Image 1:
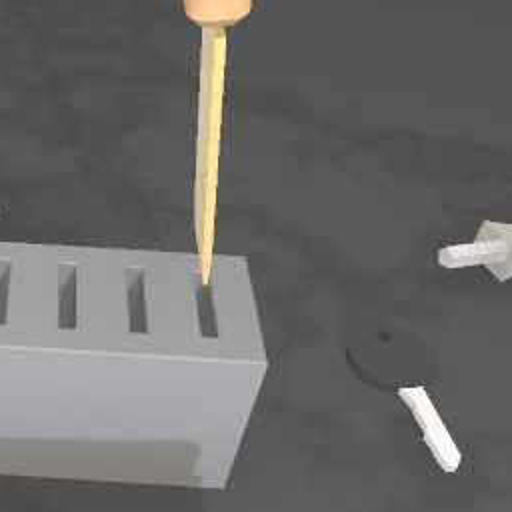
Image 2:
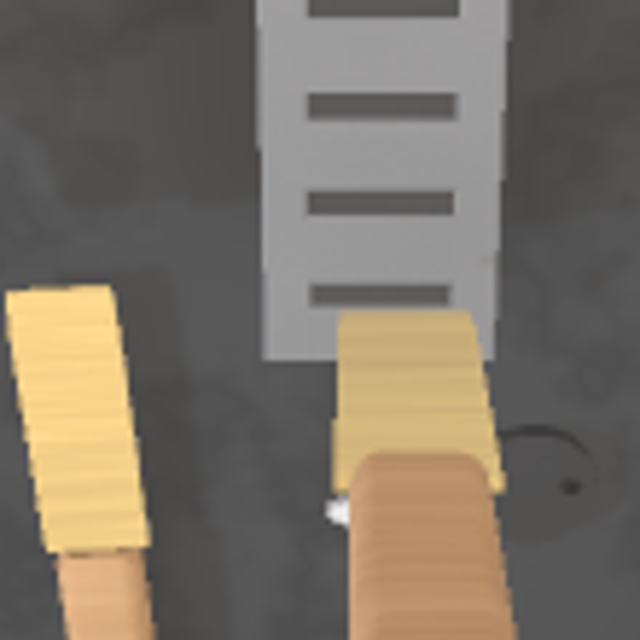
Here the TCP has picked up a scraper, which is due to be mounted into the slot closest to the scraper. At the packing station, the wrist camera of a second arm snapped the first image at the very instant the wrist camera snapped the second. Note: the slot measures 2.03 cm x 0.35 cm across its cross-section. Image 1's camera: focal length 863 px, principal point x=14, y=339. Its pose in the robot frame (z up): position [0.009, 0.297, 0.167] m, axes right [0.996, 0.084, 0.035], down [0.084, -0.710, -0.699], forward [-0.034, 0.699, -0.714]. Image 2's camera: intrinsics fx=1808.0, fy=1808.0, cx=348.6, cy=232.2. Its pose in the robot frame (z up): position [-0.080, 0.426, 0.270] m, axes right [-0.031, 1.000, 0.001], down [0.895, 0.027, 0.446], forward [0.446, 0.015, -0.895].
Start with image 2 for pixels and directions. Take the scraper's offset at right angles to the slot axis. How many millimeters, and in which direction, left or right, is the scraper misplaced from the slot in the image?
3.2 mm, right

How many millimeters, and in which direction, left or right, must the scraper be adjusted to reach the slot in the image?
3.2 mm, left

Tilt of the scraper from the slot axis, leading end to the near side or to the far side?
far side

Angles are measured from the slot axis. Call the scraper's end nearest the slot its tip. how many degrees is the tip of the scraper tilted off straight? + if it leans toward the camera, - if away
-8°

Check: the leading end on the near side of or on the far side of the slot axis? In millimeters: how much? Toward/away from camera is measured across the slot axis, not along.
2.3 mm to the near side

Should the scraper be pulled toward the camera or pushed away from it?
pushed

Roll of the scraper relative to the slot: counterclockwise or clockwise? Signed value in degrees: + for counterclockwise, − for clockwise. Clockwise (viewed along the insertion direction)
0
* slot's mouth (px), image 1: x=205, y=302
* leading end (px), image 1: x=201, y=257
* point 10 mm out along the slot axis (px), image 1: x=214, y=266
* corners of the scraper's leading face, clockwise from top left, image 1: x=195, y=230, x=199, y=230, x=207, y=285, x=203, y=285
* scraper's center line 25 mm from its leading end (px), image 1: x=206, y=154
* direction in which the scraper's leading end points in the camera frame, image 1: [0.11, 0.70, 0.71]
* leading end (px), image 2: x=405, y=315
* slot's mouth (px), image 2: x=381, y=296
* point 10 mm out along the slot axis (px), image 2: x=382, y=331
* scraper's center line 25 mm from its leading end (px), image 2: x=410, y=386
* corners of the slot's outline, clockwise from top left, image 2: x=310, y=285, x=452, y=285, x=452, y=307, x=310, y=307
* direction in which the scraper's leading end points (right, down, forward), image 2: [0.00, -0.31, 0.95]
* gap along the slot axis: 9.8 mm
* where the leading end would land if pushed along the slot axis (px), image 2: x=403, y=281
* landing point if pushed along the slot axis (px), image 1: x=192, y=292

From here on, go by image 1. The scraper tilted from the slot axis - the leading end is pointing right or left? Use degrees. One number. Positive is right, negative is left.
8

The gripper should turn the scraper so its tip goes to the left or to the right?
So the tip goes to the left.
